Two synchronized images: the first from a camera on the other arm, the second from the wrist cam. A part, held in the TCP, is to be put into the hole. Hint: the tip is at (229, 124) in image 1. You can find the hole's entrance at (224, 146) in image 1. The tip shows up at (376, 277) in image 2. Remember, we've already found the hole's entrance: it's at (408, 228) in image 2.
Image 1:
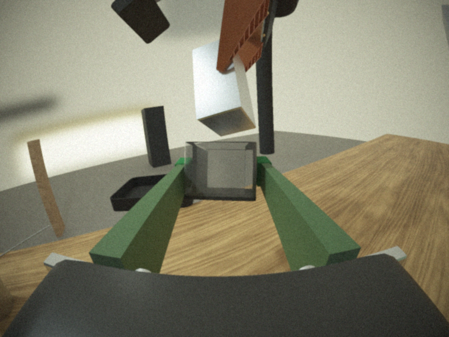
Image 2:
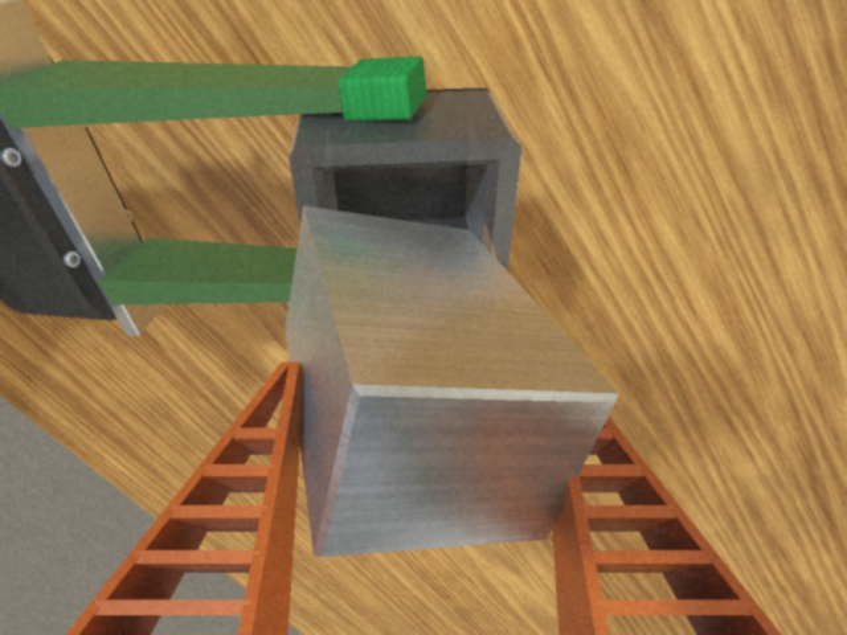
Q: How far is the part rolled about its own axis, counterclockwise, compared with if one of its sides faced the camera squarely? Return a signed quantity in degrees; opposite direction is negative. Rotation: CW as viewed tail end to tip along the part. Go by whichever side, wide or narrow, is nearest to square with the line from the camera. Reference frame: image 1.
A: -17.7

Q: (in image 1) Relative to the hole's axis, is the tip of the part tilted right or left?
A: right

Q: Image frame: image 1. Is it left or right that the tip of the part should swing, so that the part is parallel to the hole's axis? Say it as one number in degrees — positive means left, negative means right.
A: +7.6

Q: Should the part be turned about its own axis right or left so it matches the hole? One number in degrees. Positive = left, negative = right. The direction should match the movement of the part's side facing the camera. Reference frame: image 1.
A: -16.2

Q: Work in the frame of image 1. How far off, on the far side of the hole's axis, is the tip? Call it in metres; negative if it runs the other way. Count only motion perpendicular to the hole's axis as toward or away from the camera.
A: -0.0088

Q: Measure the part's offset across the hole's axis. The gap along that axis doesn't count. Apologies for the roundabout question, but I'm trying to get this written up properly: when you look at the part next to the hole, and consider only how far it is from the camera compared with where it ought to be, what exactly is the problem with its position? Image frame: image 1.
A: It's too close to the camera

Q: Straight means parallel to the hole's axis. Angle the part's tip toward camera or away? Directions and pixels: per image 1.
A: away

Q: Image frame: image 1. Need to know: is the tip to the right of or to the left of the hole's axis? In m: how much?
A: 0.0034 m right

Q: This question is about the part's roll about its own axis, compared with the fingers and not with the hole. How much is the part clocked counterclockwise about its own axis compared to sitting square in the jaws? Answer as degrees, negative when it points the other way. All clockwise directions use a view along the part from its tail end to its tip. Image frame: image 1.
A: -14.4

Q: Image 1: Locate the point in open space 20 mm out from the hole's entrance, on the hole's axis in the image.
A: (224, 119)

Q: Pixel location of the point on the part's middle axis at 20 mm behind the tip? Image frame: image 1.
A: (225, 99)

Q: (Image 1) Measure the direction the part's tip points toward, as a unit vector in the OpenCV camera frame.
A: [0.12, 0.97, -0.21]

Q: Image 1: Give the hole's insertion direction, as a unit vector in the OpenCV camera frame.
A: [-0.02, 1.00, -0.01]

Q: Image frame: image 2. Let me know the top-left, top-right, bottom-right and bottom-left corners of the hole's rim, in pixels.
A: (322, 175), (490, 167), (482, 273), (336, 282)

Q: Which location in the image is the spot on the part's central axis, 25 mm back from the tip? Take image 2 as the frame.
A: (402, 333)

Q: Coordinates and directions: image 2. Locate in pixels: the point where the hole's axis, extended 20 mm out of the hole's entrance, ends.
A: (415, 275)

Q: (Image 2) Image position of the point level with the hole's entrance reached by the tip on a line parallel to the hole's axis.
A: (375, 244)

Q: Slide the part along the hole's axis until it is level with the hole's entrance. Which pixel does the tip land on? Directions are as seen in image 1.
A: (228, 144)
